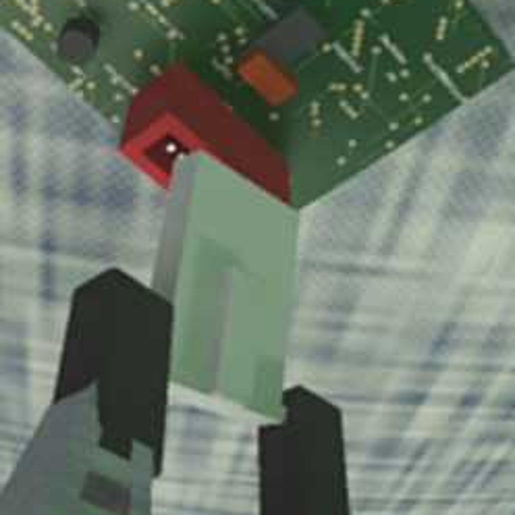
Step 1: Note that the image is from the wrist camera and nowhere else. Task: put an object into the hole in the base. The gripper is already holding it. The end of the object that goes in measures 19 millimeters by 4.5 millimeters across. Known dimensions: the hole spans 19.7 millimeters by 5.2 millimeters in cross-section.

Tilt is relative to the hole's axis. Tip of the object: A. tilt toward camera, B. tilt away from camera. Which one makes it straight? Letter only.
B
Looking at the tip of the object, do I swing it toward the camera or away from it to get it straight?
Away
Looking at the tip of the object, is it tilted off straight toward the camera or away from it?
Toward
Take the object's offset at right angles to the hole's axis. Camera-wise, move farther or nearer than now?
Farther
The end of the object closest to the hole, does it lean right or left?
It leans right.
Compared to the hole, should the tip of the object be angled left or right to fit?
Left.
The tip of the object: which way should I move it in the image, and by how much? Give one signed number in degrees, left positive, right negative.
5°
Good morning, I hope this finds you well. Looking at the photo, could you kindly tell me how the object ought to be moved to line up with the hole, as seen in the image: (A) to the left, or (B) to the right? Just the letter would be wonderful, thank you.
A
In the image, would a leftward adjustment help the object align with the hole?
Yes
